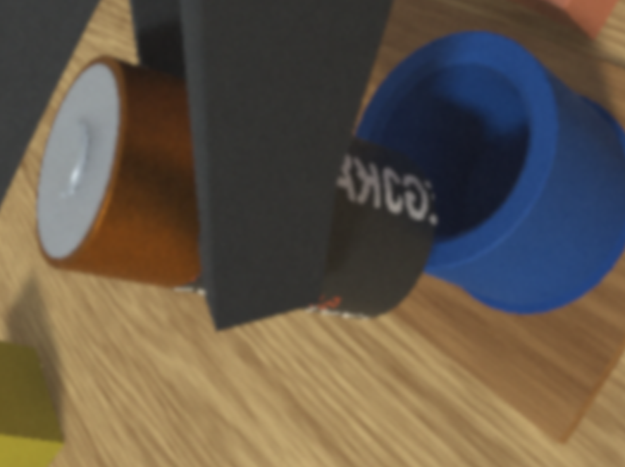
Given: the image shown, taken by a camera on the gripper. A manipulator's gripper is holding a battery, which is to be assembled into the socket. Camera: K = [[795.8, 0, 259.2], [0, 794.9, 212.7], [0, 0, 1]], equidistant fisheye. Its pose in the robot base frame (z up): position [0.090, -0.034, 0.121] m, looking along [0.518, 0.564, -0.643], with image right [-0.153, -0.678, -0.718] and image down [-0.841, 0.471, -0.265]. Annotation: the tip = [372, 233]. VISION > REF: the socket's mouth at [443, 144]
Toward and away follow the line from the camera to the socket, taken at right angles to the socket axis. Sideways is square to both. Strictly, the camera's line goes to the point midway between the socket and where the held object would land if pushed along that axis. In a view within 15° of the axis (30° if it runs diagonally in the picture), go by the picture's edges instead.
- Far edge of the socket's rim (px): [382, 119]
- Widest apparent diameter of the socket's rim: 185 px
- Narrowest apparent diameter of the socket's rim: 141 px
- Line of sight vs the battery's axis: 48°
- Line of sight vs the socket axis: 40°
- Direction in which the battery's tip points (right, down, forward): [0.81, 0.19, 0.56]
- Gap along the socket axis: 2.3 mm
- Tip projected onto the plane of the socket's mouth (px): [379, 236]
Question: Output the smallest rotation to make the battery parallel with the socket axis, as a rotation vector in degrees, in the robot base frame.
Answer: [8, 0, 0]
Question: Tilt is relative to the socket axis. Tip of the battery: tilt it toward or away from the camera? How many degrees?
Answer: Away, 5°
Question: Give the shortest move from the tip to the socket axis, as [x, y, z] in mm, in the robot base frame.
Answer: [10.0, -19.0, 0.0]
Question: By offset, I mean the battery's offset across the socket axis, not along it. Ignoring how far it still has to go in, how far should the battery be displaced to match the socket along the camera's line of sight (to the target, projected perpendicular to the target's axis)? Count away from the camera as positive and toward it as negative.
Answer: -4.3 mm
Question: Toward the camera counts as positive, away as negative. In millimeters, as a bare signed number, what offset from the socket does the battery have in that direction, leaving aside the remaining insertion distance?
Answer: -4.3
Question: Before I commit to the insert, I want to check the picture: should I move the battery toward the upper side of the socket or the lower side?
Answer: Move it toward the upper side in the picture.
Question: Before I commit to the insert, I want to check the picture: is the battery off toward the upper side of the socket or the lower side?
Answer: It's off toward the lower side in the picture.
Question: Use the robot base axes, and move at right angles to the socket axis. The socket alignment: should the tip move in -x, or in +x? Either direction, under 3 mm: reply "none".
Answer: +x
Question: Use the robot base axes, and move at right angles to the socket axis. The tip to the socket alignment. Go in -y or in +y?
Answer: -y
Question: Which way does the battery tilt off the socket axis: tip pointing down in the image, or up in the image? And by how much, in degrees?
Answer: Up, 6°
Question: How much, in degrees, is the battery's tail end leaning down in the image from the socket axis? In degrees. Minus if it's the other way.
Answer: 6
